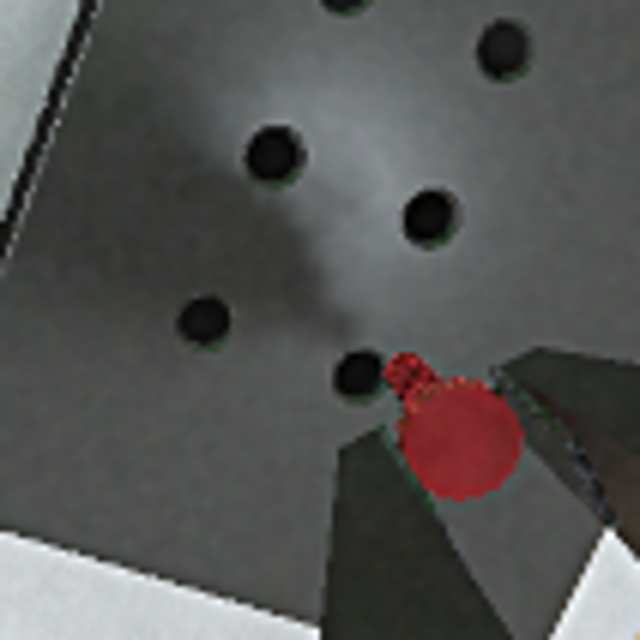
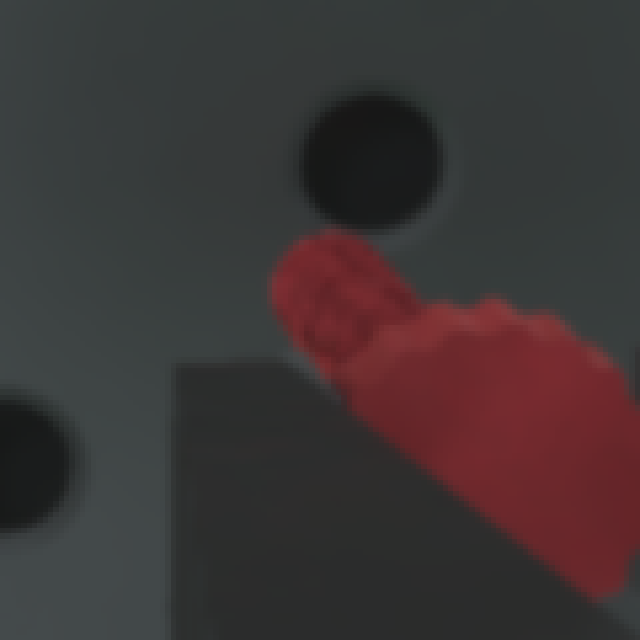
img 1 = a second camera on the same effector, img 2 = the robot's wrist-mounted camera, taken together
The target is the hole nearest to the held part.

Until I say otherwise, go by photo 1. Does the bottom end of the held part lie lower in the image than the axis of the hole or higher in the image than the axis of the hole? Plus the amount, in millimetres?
Higher, 5.1 mm
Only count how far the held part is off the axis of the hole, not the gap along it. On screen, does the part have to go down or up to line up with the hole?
Down
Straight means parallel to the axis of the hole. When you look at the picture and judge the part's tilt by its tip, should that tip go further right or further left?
The tip should go further left.
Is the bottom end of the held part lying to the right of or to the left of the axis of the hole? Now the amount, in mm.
Right, 1.2 mm
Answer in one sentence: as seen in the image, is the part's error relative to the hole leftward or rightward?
Its error is rightward.
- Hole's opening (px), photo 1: (361, 377)
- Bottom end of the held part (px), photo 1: (405, 371)
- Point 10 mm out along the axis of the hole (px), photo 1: (382, 395)
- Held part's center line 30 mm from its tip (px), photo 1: (454, 433)
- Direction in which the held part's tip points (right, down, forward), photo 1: [0.00, -0.30, 0.95]
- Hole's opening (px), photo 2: (373, 166)
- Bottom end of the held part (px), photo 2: (329, 288)
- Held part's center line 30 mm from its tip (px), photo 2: (465, 461)
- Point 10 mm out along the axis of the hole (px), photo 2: (390, 193)
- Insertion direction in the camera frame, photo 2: [0.12, -0.22, 0.97]
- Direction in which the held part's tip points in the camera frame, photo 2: [0.00, -0.30, 0.95]
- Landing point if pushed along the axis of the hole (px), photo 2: (306, 239)
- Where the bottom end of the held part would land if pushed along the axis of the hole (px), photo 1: (370, 344)
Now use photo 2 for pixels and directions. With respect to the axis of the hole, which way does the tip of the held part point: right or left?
Left
